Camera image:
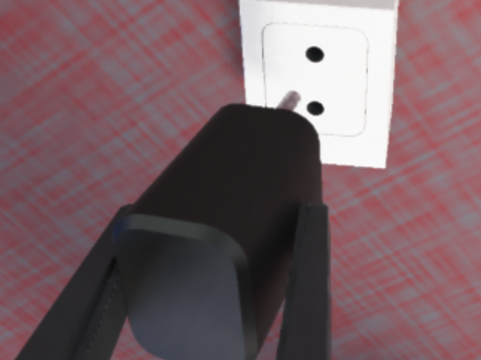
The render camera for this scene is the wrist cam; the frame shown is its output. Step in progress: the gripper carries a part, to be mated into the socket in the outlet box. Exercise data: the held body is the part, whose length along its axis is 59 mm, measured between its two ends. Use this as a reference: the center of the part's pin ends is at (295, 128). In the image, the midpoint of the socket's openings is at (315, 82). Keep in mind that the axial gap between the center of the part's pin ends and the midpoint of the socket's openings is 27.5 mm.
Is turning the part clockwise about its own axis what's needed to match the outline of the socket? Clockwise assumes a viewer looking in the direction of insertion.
Yes

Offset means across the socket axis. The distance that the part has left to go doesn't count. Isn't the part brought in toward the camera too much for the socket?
Yes

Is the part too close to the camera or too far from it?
Too close

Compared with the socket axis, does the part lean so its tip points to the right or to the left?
Right

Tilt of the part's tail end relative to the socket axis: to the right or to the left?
Left

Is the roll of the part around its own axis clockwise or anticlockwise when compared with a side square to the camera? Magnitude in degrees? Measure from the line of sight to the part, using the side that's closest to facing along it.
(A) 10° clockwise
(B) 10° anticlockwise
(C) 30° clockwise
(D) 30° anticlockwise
D

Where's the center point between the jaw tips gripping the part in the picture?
(229, 216)

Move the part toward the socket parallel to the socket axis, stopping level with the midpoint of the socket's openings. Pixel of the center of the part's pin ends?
(313, 73)

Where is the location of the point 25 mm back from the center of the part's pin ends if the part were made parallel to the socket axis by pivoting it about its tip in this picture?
(274, 195)

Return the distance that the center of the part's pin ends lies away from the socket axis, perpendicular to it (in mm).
3.1
